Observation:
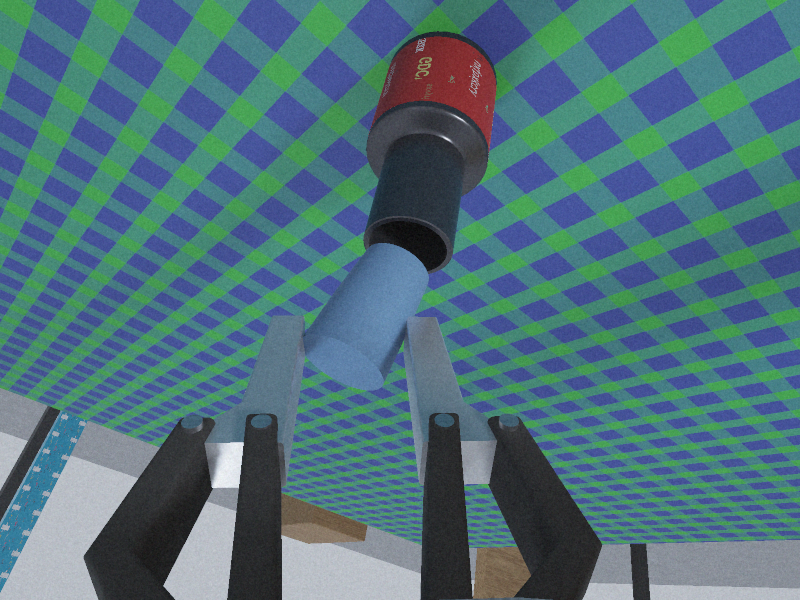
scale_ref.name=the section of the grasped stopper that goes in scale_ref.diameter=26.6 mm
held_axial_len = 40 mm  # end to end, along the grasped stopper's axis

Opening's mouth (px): [407, 248]
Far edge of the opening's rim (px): [402, 271]
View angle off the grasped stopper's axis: 56 deg
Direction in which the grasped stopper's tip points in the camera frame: [0.41, -0.75, 0.52]
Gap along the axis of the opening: 7.3 mm
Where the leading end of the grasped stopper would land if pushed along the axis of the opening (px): [400, 251]
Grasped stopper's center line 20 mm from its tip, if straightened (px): [385, 317]

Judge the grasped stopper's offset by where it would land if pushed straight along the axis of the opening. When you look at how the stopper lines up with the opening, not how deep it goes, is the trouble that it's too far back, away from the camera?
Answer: Yes

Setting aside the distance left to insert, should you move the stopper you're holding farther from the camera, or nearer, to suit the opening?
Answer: Nearer

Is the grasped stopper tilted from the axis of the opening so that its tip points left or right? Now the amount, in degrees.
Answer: 15 deg right
